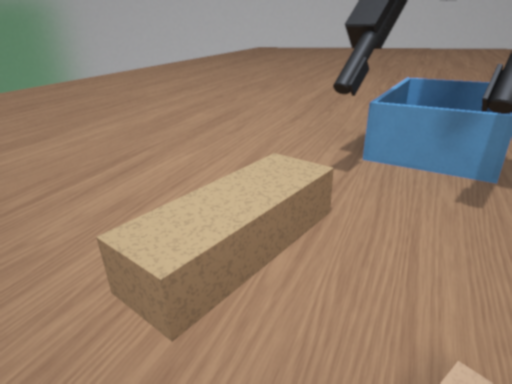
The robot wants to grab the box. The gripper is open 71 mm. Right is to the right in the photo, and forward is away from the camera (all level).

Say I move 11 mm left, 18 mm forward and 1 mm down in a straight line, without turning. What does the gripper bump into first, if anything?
Nothing
